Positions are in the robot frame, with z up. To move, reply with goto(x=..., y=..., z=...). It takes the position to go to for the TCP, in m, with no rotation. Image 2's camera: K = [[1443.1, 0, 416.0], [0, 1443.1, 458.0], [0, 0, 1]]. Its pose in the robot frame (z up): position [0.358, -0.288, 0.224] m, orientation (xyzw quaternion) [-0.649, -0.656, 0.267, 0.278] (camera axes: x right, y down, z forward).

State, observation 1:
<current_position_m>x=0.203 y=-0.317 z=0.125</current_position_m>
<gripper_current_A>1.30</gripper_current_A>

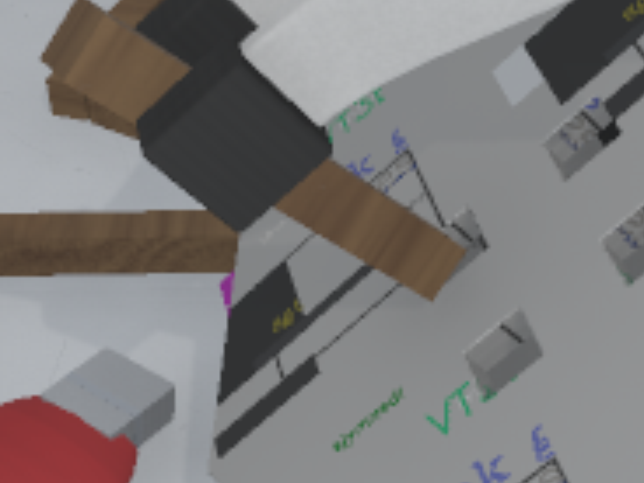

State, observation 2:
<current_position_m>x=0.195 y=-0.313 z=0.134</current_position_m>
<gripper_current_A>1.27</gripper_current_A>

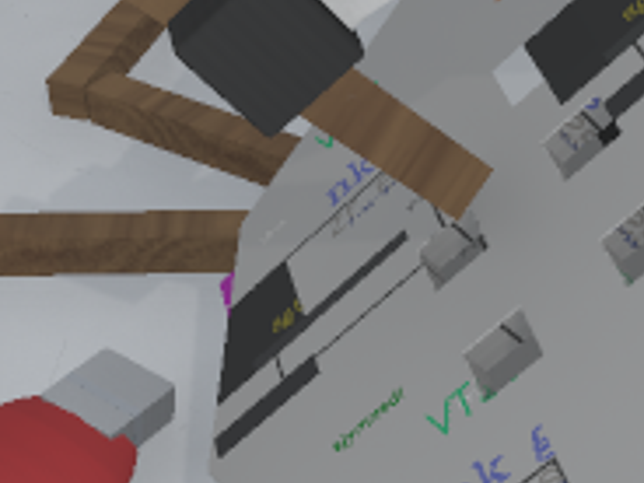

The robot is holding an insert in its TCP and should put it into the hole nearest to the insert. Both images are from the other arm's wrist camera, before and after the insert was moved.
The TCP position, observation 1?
x=0.203 y=-0.317 z=0.125
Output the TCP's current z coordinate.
0.134
